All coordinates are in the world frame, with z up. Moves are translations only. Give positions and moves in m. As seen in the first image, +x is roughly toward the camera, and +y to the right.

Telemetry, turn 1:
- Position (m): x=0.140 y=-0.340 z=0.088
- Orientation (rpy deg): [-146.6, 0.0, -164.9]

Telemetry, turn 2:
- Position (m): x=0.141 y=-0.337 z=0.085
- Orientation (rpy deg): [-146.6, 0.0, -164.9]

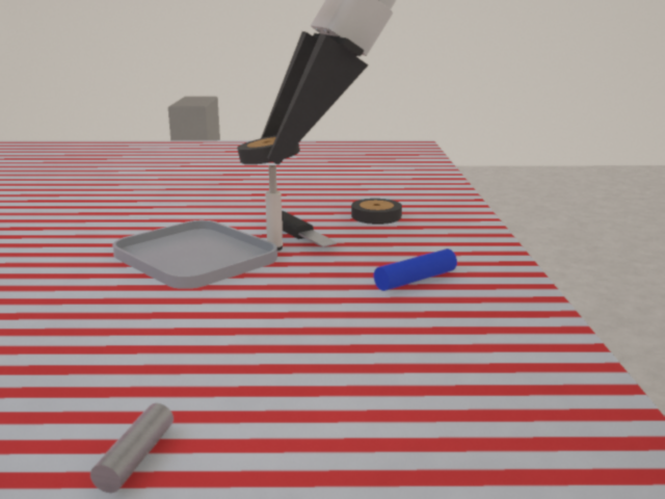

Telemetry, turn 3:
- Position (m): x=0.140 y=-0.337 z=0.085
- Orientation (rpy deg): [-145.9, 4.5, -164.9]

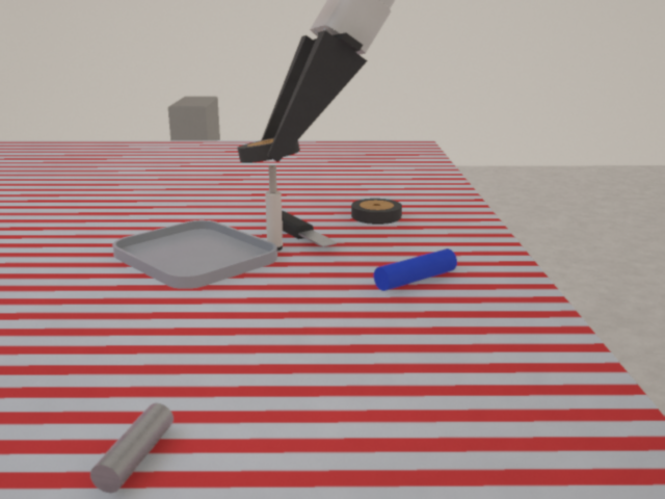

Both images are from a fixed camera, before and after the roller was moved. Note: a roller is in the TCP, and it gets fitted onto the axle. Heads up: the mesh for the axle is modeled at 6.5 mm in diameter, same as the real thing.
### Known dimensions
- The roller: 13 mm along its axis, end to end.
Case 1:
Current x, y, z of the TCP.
x=0.140 y=-0.337 z=0.085
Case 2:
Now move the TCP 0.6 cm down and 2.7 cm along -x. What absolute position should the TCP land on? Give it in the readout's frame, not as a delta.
x=0.113 y=-0.337 z=0.079
